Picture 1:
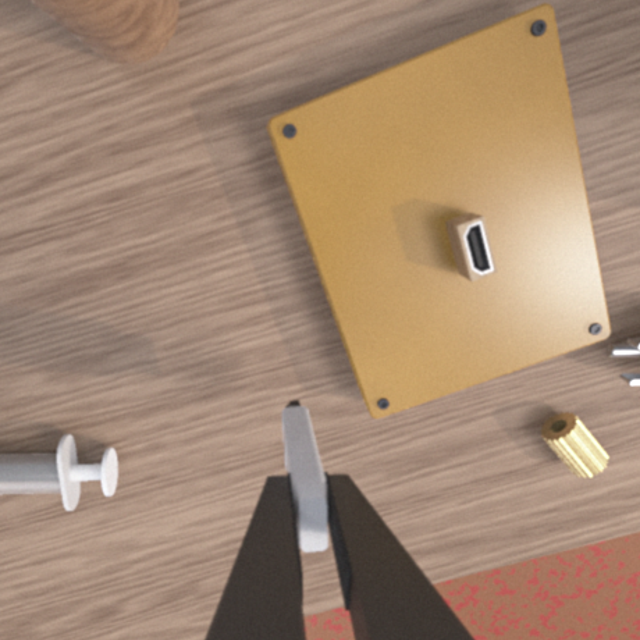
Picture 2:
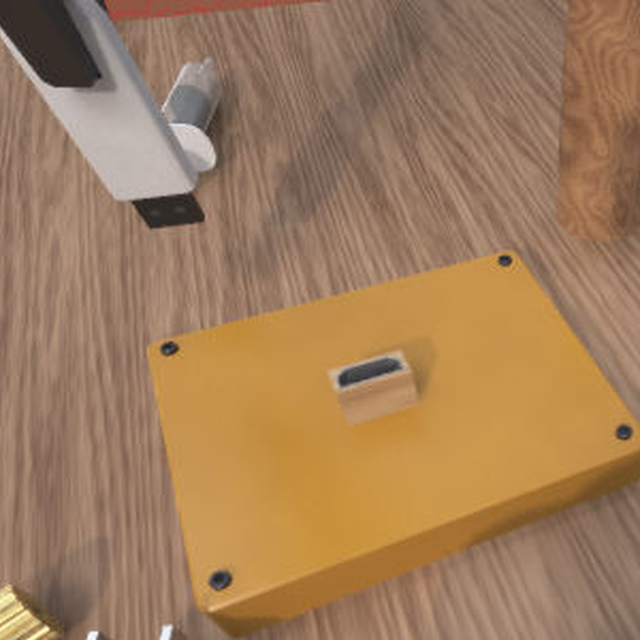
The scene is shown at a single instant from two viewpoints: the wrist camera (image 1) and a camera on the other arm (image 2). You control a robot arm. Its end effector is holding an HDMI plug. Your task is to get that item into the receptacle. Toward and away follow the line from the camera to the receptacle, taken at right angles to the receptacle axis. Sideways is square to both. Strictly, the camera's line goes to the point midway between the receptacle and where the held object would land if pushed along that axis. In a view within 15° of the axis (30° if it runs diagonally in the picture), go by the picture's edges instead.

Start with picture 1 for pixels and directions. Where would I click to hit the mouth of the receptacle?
[477, 249]

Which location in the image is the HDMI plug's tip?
[293, 419]

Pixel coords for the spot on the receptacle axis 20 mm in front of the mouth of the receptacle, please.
[506, 261]

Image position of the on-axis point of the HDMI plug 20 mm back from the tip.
[300, 454]

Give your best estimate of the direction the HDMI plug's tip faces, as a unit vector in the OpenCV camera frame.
[-0.05, -0.42, 0.91]

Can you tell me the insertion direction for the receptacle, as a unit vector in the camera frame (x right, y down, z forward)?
[-0.02, -0.35, 0.94]

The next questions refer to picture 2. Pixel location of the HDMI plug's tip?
[178, 221]

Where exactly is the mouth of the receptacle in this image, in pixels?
[369, 370]

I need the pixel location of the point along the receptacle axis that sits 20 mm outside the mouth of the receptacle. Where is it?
[346, 299]

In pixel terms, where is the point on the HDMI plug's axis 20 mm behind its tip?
[130, 144]

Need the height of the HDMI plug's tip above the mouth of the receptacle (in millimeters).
4.4 mm

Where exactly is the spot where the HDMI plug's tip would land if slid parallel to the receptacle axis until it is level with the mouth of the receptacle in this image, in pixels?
[186, 236]

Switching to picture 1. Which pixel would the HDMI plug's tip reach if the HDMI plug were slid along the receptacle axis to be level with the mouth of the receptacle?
[292, 413]

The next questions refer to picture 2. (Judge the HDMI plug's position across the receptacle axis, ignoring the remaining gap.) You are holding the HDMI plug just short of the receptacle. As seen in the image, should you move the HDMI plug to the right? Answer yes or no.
Yes

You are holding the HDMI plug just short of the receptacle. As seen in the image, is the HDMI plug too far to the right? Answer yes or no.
No

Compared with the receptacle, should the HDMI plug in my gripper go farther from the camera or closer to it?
It should go closer to the camera.

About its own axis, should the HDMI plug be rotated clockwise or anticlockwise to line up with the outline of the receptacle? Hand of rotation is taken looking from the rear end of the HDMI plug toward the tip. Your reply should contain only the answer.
anticlockwise

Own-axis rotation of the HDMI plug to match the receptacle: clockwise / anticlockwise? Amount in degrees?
anticlockwise, 17.0 degrees

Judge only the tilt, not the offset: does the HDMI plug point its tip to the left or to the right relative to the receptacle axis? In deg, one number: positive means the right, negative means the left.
4.8

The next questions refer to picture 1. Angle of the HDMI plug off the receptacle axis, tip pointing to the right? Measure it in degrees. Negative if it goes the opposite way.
-1.8
